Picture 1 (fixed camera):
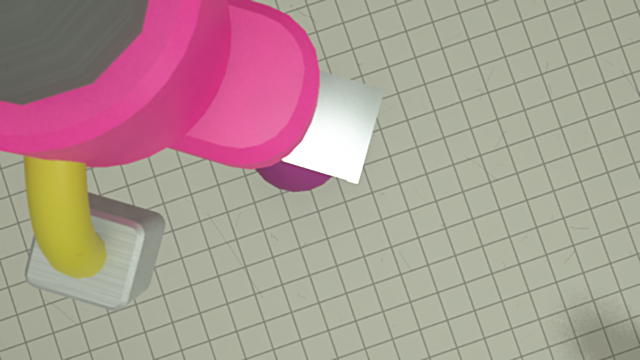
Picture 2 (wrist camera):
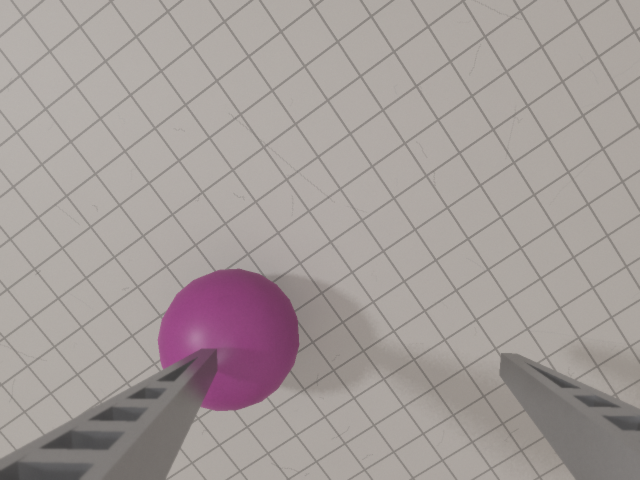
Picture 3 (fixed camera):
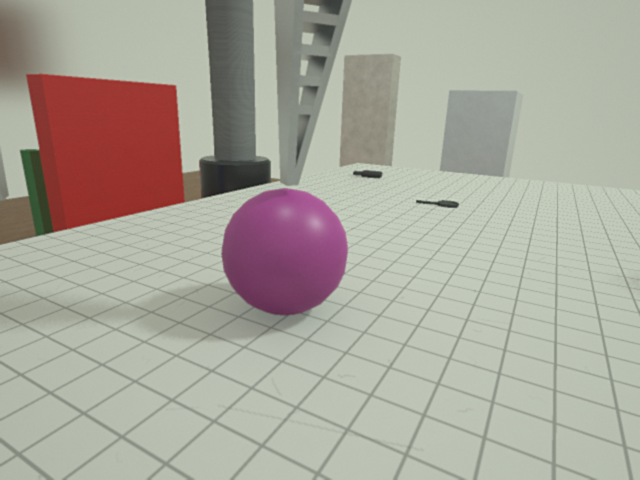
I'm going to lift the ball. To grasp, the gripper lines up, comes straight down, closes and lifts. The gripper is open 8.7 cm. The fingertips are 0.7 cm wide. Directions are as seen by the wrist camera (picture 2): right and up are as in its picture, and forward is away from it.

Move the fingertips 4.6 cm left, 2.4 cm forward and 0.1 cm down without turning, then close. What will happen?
It's held firmly, and lifts cleanly.
